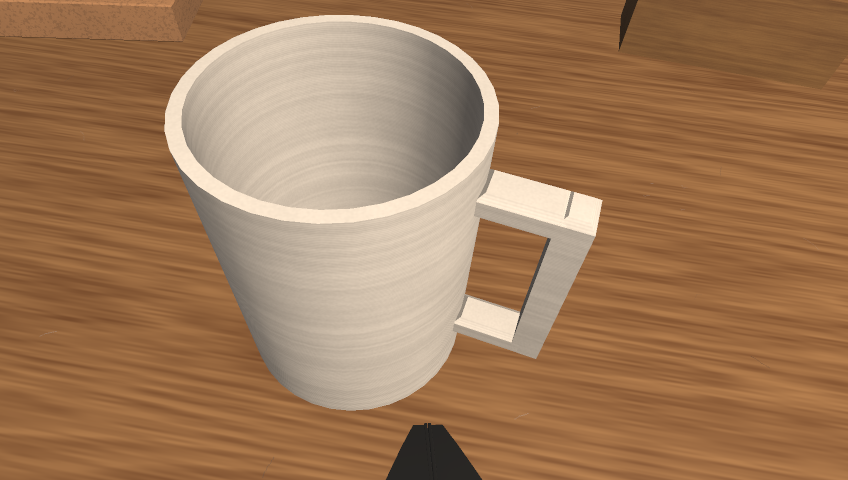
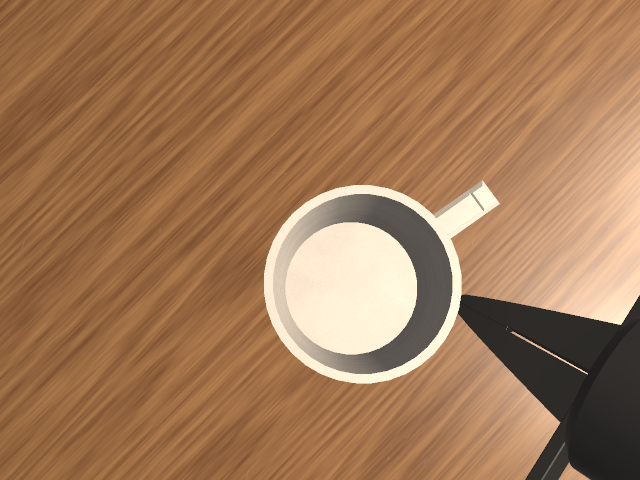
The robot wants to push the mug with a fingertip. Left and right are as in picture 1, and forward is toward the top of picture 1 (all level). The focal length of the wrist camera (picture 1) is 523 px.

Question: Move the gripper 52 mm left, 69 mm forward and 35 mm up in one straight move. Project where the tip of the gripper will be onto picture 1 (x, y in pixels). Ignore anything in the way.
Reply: (272, 183)

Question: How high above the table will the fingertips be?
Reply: 47 mm

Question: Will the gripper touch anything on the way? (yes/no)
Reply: yes

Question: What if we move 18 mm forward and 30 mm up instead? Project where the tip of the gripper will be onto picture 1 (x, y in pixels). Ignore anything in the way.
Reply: (432, 333)
